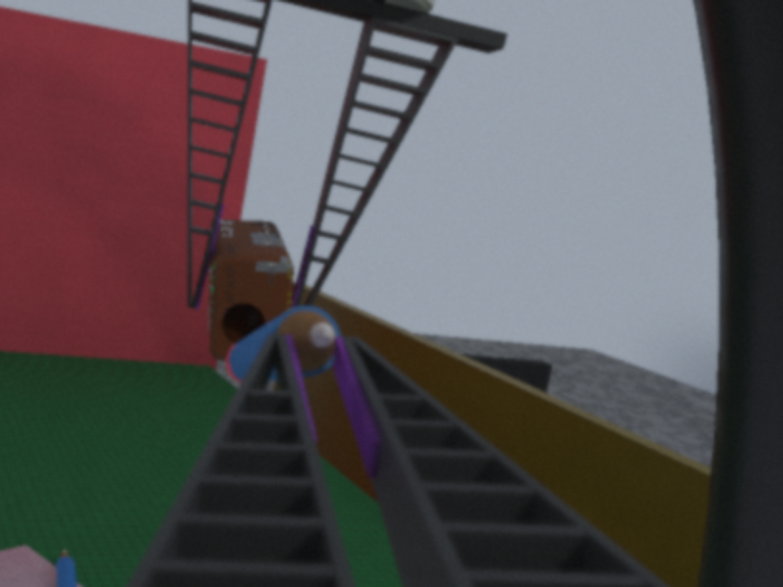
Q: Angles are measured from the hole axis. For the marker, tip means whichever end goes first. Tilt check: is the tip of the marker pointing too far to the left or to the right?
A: left

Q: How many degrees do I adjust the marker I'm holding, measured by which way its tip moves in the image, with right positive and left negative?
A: 5.7°

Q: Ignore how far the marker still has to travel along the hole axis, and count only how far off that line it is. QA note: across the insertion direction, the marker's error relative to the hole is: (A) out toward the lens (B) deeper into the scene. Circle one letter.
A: B

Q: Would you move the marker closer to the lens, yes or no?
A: Yes

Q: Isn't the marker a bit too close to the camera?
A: No

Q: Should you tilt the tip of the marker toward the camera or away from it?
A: toward
